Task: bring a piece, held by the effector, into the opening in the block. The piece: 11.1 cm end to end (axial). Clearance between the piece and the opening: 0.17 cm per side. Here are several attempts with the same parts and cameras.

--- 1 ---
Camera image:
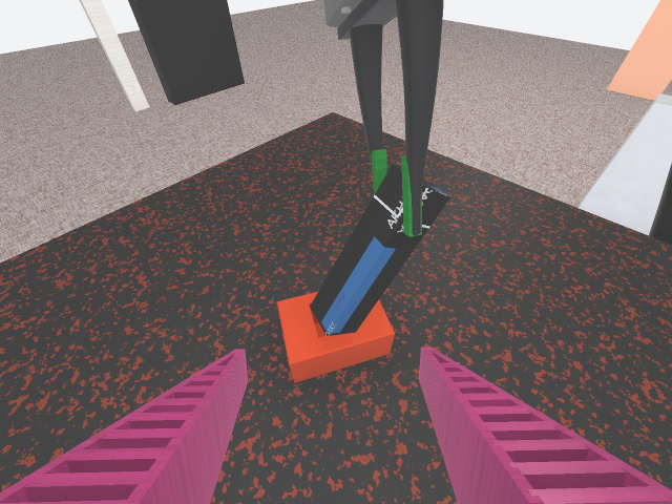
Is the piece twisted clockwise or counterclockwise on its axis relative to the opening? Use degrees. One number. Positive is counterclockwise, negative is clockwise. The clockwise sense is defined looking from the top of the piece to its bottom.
10.9
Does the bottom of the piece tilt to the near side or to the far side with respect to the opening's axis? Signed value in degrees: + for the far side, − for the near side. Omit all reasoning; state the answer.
-17.9
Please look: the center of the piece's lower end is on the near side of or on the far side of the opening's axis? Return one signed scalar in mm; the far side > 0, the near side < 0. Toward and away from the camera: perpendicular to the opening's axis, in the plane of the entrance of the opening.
-10.2
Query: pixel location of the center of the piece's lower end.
(332, 319)
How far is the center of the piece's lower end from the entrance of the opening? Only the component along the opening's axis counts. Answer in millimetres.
10.7 mm

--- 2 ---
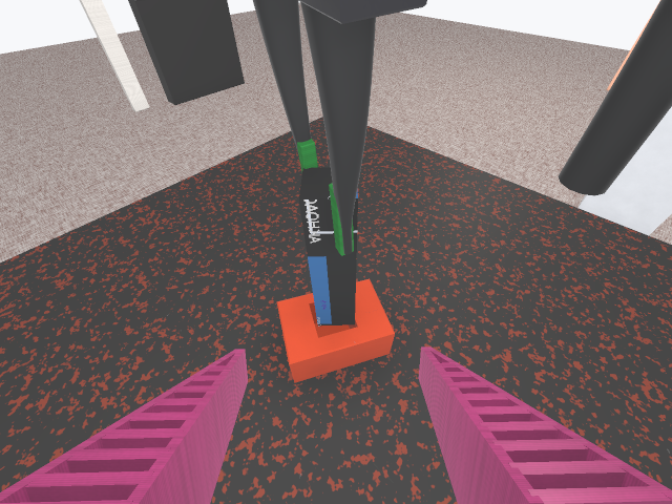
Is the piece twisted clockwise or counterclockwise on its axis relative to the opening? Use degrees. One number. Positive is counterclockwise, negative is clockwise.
-16.2
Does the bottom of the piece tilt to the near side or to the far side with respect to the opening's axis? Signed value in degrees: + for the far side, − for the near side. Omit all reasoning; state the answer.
-0.6
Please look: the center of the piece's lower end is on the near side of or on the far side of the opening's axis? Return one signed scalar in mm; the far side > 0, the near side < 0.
1.0
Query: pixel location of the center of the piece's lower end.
(336, 309)
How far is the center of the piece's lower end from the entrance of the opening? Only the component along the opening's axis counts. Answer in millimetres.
5.9 mm

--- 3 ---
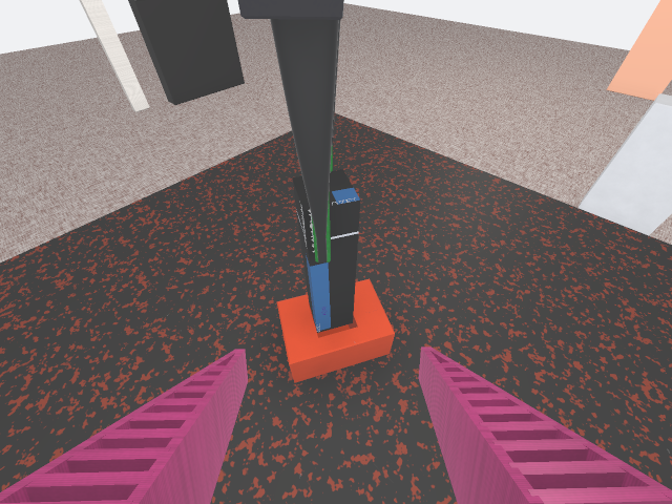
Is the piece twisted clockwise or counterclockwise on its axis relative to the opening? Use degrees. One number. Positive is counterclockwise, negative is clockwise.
0.0
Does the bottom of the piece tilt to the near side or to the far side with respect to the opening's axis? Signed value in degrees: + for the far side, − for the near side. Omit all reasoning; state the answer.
0.0
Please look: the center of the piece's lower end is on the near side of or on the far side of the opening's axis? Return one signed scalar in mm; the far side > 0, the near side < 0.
-0.4
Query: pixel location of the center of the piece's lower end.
(330, 312)
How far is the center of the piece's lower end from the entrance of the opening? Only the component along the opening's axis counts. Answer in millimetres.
4.1 mm

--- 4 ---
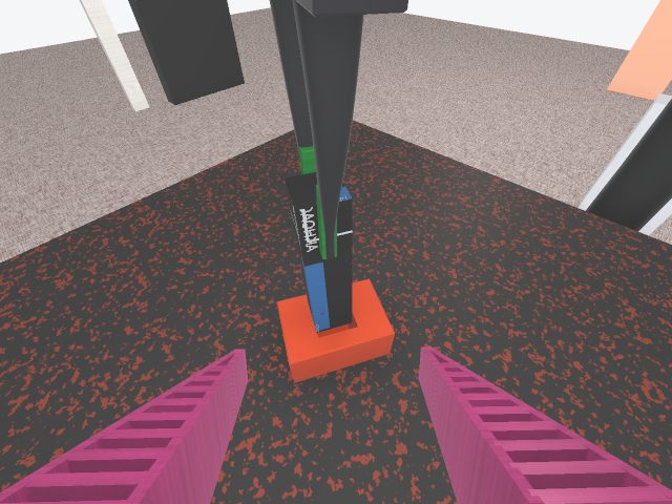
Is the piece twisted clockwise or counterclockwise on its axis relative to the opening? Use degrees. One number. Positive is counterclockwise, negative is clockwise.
0.0
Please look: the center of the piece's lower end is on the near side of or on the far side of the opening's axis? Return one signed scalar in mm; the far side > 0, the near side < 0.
-0.6
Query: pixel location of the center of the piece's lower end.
(329, 312)
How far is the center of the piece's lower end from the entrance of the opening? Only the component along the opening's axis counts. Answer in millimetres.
4.7 mm

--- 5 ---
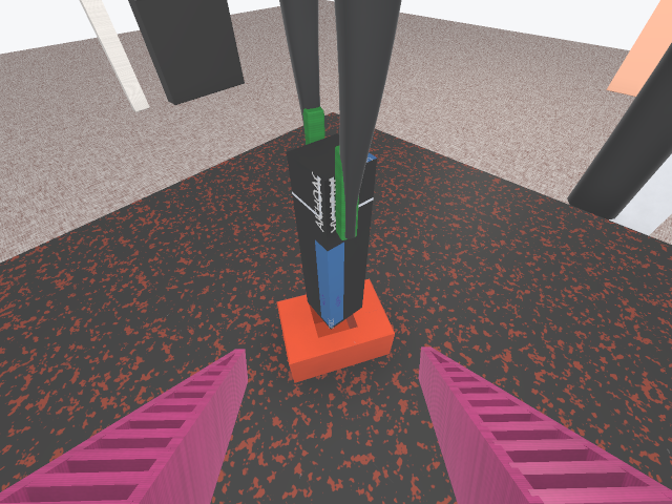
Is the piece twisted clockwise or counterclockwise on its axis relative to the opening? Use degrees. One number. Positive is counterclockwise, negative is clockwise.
21.2
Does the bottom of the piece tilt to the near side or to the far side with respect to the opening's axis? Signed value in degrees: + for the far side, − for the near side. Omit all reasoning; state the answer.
0.0
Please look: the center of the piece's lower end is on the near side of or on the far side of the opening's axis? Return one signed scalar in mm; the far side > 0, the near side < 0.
-7.4
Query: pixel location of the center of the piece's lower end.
(334, 304)
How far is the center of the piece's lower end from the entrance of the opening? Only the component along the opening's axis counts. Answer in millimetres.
25.5 mm

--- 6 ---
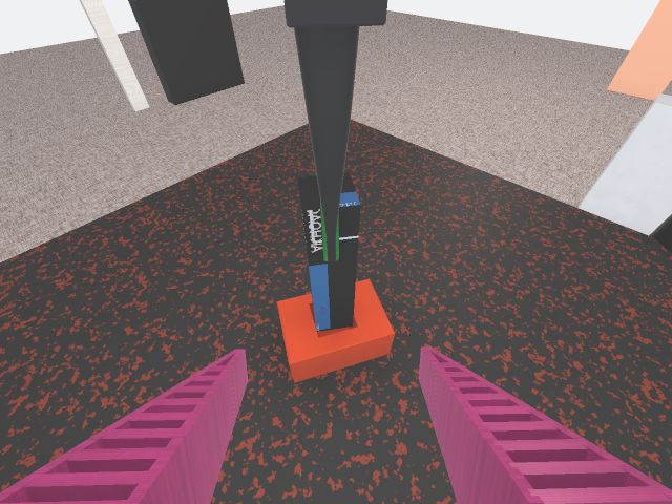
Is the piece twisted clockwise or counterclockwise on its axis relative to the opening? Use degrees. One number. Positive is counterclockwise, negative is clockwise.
-7.1
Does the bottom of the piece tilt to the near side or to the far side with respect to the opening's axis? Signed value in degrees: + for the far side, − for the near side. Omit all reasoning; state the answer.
0.0
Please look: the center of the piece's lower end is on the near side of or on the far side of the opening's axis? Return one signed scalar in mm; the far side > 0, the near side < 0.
-0.4
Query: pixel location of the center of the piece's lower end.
(332, 313)
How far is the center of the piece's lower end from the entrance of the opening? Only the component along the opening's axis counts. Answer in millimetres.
2.9 mm

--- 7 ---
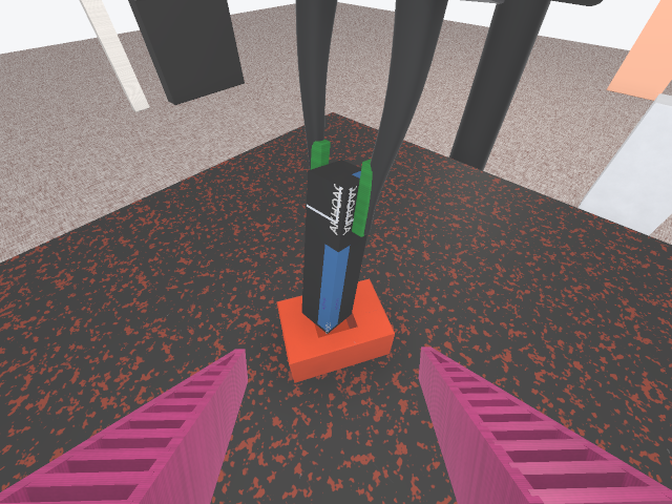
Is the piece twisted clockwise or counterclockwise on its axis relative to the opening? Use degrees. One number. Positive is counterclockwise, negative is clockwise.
30.6
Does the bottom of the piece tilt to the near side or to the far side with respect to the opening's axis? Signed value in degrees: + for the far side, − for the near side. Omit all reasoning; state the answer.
-8.8
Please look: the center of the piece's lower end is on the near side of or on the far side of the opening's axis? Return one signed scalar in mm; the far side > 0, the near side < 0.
-0.2
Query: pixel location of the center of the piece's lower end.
(326, 313)
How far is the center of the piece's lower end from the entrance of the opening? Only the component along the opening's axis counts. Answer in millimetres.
3.0 mm

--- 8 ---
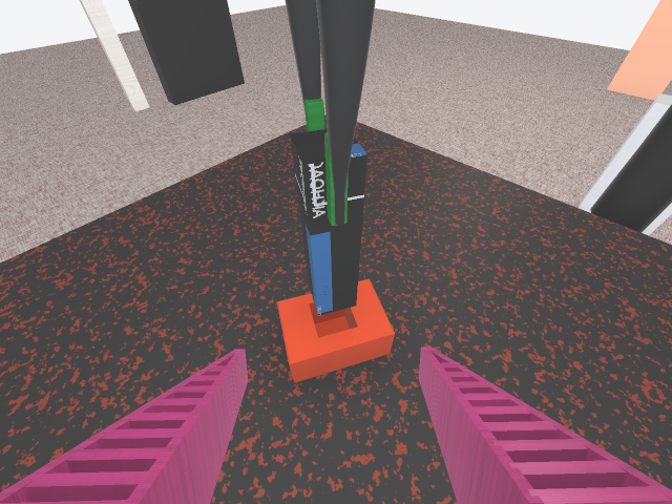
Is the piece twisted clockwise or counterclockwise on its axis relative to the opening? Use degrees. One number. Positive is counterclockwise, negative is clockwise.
0.0
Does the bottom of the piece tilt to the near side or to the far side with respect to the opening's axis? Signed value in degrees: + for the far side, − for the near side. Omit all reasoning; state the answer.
0.0
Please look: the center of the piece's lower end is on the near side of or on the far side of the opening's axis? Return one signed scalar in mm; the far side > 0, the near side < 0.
0.0
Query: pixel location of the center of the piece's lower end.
(331, 295)
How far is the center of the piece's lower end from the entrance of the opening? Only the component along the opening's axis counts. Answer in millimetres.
26.4 mm
